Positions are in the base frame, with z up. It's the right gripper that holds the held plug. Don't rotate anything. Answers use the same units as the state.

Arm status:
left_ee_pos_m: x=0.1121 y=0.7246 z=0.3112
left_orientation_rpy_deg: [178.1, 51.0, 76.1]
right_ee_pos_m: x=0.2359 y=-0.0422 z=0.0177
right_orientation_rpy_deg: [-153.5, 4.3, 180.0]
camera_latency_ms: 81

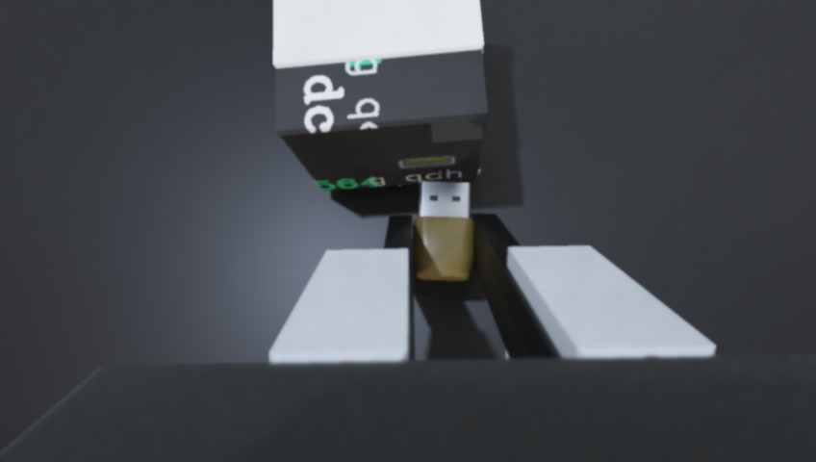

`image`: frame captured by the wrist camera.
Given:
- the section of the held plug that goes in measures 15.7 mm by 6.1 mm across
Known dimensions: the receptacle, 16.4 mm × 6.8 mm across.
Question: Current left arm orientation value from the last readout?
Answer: [178.1, 51.0, 76.1]
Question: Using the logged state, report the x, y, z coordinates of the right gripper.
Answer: x=0.2359 y=-0.0422 z=0.0177
